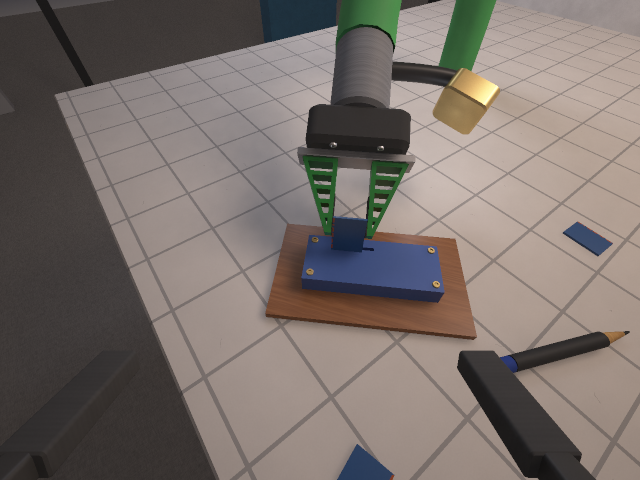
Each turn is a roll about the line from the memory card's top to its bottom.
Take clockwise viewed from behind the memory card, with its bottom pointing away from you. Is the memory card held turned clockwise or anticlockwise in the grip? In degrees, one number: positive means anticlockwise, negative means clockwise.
0

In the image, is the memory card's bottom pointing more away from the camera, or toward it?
away

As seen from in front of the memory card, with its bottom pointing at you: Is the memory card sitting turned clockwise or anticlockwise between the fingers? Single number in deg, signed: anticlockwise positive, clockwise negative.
0
